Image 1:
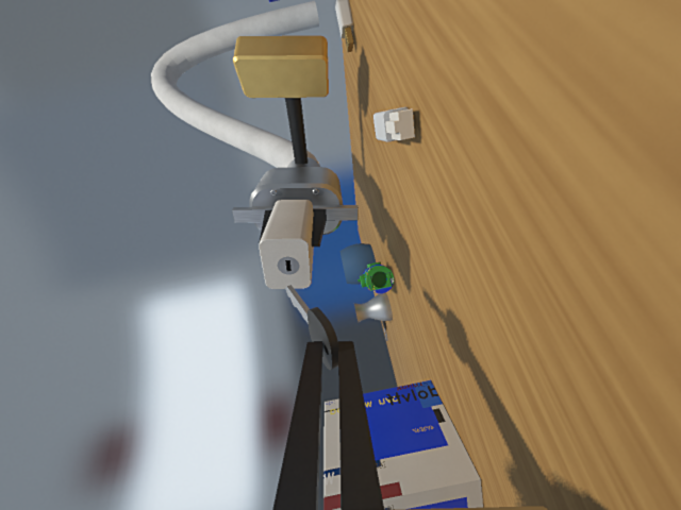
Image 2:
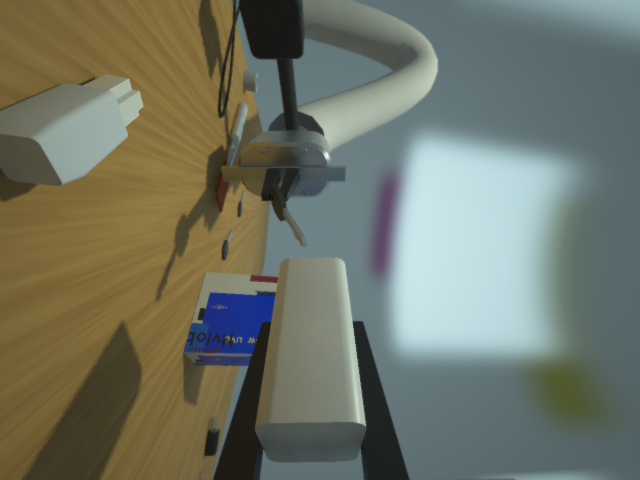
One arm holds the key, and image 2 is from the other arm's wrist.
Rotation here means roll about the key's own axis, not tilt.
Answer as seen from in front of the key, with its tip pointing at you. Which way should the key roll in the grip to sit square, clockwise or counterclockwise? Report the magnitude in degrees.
counterclockwise, 3°
